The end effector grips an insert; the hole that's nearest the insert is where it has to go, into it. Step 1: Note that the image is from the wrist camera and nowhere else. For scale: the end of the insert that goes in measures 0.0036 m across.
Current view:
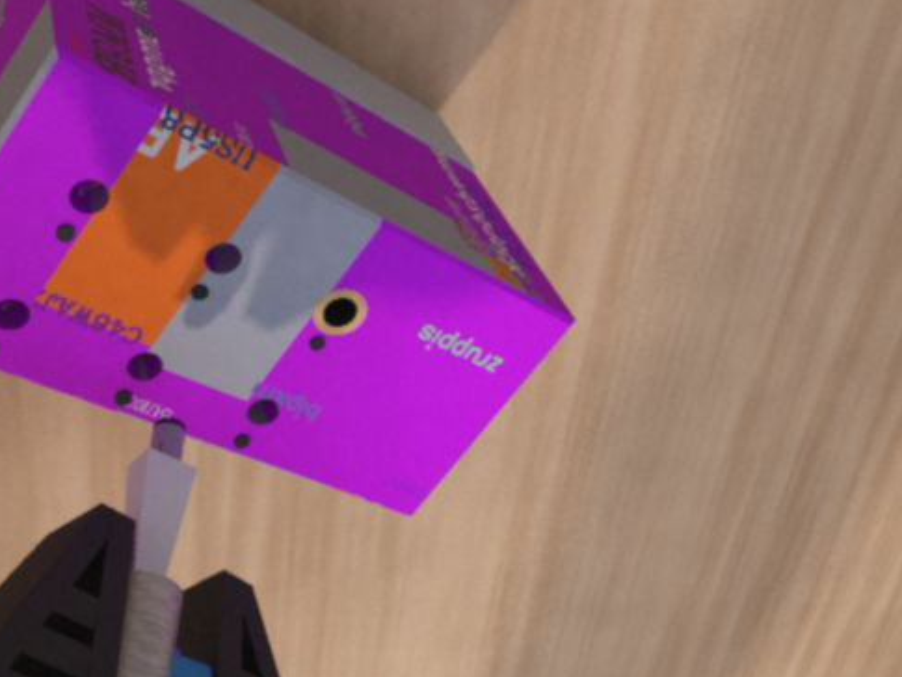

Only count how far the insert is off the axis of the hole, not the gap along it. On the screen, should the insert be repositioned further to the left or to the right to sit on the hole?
It should be repositioned further to the left.

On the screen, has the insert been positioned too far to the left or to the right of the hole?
It has been positioned too far to the right.

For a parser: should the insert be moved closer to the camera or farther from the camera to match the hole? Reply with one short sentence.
It should be moved closer to the camera.

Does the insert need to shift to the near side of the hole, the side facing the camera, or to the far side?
near

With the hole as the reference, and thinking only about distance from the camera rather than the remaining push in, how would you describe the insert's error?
Further from the camera than the target

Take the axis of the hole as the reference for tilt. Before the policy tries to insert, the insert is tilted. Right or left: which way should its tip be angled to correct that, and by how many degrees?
Left, 16.1 degrees

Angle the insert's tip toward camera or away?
away
